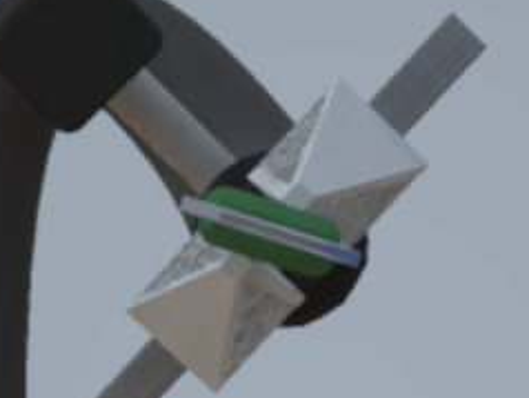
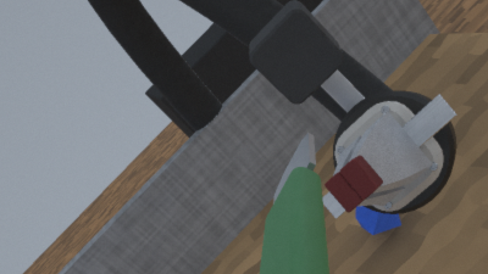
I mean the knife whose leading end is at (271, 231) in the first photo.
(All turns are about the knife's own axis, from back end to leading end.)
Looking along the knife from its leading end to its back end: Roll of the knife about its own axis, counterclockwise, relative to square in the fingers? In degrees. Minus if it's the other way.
+25.6

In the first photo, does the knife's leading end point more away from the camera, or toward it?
Toward

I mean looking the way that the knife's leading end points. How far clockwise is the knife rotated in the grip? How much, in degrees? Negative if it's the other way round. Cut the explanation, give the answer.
+25.6
